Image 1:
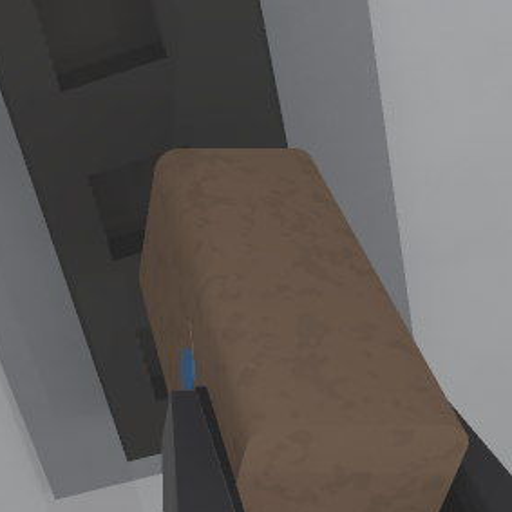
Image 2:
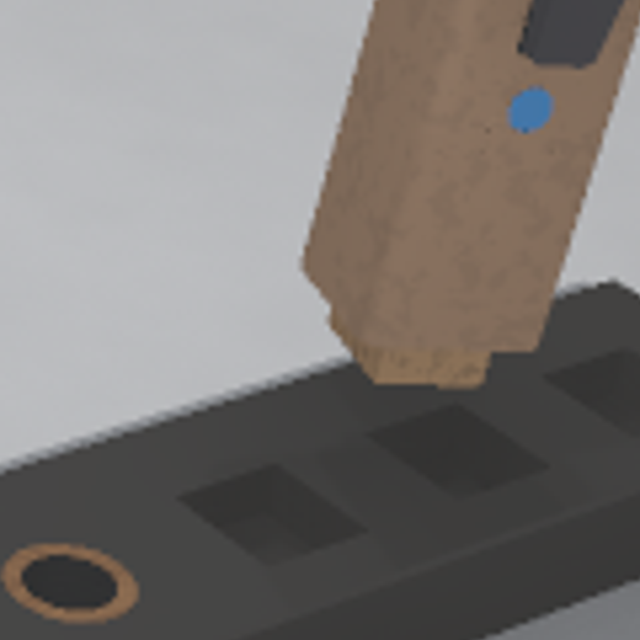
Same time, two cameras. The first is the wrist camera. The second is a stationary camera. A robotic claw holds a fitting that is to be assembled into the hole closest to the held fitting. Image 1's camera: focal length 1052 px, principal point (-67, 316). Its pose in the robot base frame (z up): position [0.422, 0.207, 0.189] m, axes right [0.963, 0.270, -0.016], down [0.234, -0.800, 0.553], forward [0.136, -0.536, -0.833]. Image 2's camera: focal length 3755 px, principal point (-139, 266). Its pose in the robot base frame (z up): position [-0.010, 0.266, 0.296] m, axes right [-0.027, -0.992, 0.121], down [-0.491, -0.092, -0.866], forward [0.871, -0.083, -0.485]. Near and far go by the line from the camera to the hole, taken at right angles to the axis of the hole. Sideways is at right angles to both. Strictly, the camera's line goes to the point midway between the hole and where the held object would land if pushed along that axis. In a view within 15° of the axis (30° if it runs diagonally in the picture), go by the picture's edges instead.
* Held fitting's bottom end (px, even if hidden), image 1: (211, 197)
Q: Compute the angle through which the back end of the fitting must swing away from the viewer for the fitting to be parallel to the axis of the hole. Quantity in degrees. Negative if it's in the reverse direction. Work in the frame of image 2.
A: -3.3
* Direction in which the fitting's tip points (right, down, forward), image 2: [-0.19, 0.87, 0.44]
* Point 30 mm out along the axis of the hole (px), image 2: (496, 286)
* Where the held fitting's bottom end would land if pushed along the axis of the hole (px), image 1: (199, 169)
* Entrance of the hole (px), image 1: (149, 204)
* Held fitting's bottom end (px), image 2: (402, 356)
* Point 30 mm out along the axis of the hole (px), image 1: (175, 280)
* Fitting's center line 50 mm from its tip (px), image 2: (487, 72)
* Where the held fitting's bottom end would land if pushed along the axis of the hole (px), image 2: (387, 423)
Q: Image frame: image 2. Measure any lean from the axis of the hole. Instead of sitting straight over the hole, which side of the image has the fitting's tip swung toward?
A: Left
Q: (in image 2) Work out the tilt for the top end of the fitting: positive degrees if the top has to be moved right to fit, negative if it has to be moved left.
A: -3.6°
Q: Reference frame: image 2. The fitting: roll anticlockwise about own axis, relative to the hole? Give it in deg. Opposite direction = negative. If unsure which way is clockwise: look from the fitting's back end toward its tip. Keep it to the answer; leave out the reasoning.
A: -19.9
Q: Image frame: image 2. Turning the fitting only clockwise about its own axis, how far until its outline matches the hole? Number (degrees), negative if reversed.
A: -19.9
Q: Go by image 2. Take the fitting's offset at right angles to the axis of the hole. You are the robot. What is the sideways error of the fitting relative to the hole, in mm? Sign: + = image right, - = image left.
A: -11.7 mm
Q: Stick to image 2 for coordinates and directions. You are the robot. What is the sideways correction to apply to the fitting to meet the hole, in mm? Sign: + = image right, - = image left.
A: +11.7 mm
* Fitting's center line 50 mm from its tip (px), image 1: (278, 367)
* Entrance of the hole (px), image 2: (458, 450)
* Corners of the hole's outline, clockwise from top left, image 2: (363, 433), (457, 402), (552, 467), (458, 500)
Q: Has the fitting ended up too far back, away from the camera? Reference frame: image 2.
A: Yes
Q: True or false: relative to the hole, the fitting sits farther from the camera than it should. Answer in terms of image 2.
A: True
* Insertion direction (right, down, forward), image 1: [0.02, -0.55, 0.83]
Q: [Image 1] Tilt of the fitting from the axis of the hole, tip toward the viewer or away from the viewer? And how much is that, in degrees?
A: Toward, 4.7°
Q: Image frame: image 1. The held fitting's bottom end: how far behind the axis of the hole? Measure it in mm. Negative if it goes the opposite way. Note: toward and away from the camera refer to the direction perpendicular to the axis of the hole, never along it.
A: -3.5
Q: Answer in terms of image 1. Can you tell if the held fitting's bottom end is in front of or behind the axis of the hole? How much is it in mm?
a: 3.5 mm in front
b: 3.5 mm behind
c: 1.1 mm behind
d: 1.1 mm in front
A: a
